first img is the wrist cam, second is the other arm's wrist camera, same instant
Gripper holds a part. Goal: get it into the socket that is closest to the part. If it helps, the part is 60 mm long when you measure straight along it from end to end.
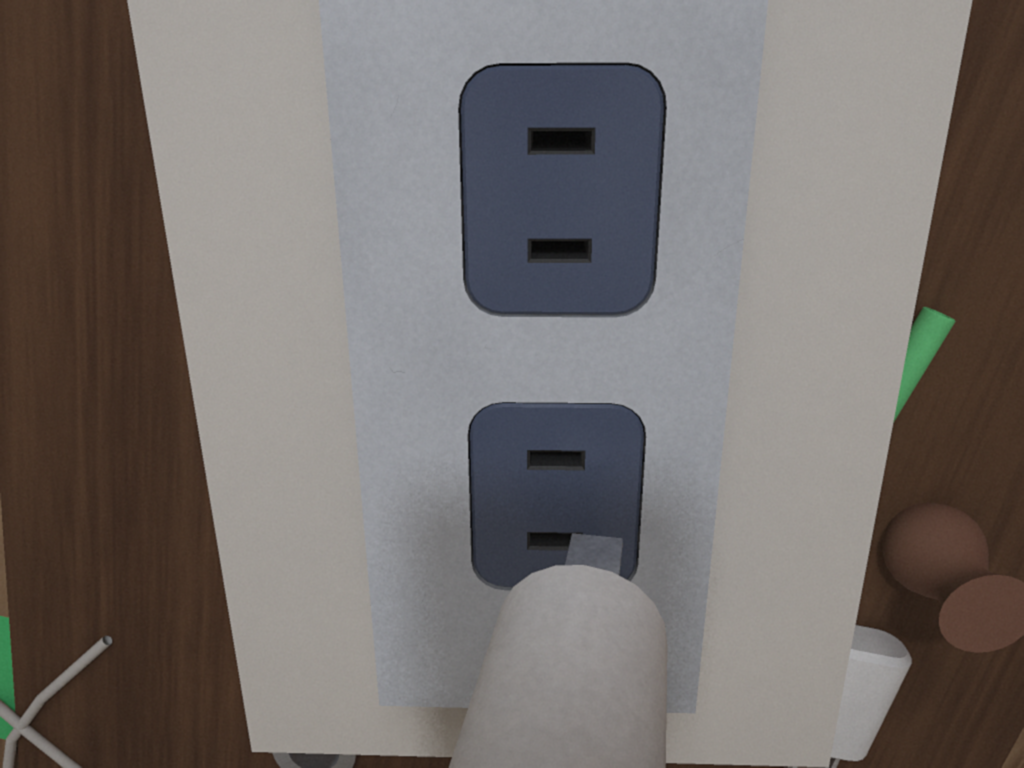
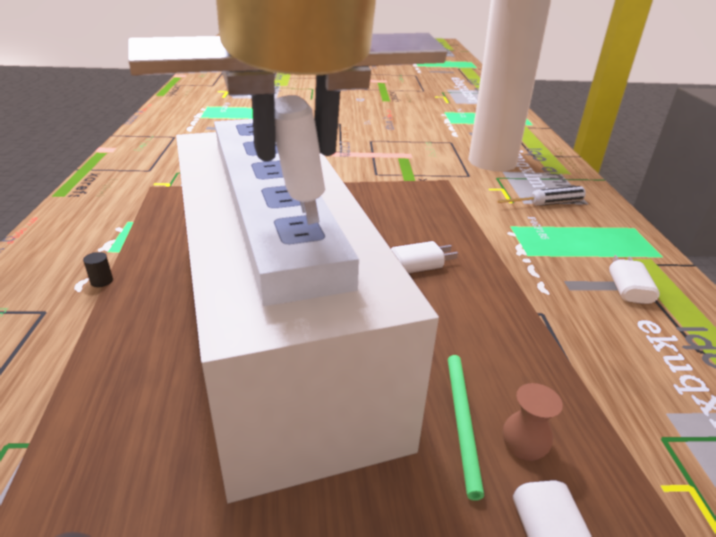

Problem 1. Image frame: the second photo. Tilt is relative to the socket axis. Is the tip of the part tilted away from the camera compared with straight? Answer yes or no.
yes

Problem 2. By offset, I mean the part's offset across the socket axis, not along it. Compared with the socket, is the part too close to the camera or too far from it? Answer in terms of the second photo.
Too close

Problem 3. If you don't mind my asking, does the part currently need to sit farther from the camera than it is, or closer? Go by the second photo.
farther

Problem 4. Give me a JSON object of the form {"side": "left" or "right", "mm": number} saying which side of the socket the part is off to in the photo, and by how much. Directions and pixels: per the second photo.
{"side": "right", "mm": 6.4}

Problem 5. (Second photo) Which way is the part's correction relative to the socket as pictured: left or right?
Left

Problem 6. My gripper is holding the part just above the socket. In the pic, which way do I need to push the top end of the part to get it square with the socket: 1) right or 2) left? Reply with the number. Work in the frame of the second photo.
1

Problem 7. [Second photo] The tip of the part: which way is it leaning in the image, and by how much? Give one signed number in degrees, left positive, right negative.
-9°

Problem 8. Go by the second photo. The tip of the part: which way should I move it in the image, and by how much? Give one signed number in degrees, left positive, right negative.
9°
